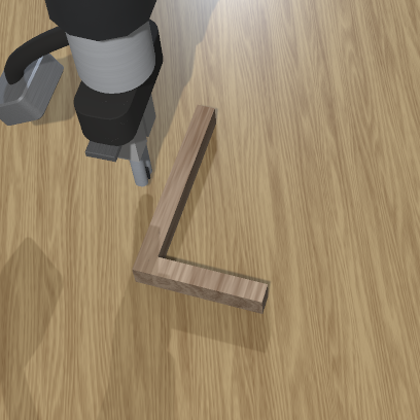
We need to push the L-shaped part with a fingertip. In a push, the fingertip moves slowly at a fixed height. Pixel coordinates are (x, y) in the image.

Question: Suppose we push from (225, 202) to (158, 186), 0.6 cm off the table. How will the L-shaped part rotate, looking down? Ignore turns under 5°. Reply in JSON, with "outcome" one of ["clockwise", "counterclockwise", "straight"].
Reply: {"outcome": "counterclockwise"}
